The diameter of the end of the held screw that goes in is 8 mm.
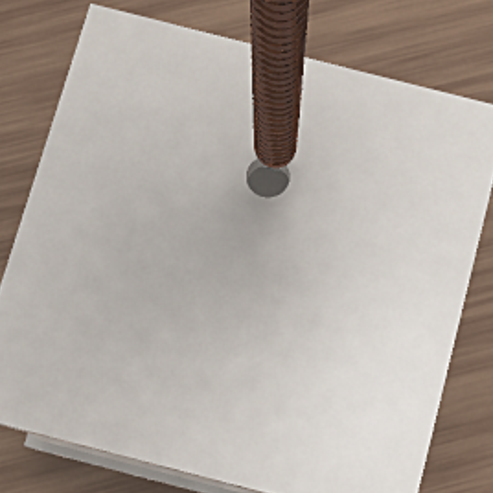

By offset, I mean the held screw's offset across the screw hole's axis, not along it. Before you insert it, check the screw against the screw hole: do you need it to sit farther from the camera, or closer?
Closer
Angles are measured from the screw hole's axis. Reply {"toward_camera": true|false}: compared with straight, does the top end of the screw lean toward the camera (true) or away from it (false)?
{"toward_camera": true}
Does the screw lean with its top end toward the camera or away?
toward
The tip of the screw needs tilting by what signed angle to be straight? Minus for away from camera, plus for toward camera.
+5°
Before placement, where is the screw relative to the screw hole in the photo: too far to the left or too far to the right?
It's too far to the right.
